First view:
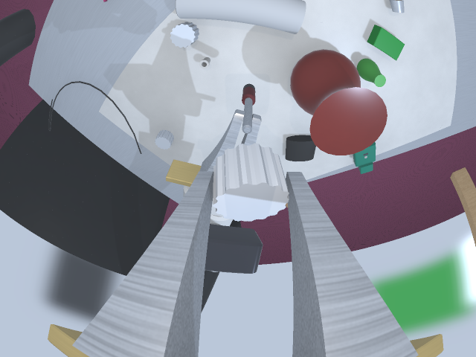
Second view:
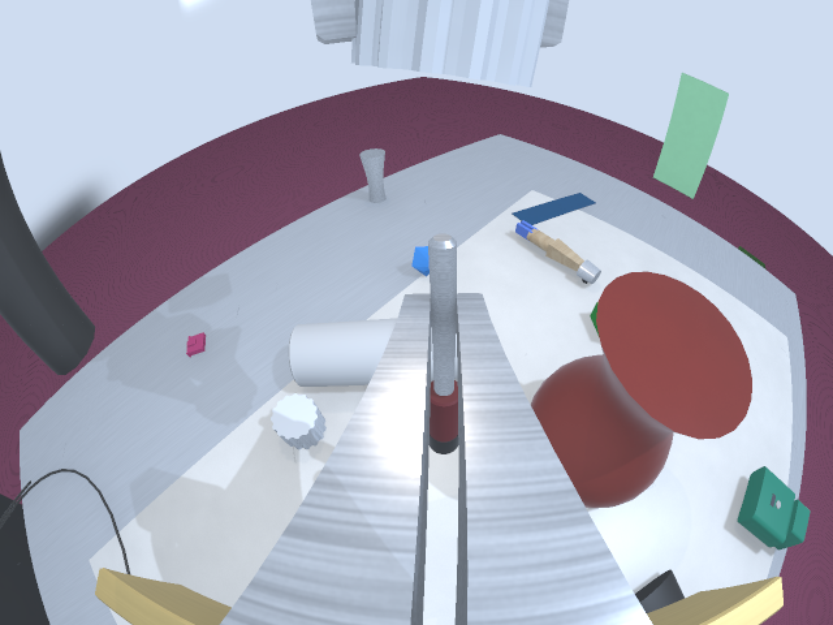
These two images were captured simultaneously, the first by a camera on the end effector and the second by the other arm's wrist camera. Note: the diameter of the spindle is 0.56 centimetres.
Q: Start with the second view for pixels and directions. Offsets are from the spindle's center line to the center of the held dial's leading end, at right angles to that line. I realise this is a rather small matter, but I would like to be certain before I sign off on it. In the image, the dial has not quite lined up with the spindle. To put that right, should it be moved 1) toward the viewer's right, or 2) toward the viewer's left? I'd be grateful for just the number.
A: 2
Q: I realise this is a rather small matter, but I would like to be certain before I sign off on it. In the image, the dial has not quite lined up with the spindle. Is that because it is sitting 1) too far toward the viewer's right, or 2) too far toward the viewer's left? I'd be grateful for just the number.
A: 1
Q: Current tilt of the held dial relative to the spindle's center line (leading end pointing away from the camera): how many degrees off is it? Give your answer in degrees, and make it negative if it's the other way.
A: 6
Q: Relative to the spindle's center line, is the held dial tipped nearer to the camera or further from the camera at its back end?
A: nearer
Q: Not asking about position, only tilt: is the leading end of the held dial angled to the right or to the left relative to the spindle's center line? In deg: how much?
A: left, 10°
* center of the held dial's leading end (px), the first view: [247, 168]
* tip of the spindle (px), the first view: [247, 130]
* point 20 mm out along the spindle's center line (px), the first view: [246, 151]
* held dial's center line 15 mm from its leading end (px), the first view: [251, 198]
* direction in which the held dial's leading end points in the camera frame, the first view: [-0.07, -0.79, 0.60]
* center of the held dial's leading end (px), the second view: [442, 68]
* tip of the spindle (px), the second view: [442, 237]
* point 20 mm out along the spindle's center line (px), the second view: [438, 133]
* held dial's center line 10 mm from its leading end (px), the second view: [450, 10]
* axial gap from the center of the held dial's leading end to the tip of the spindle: 31.2 mm
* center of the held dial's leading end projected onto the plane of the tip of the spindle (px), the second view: [448, 238]
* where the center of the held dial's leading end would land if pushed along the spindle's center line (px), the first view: [248, 131]
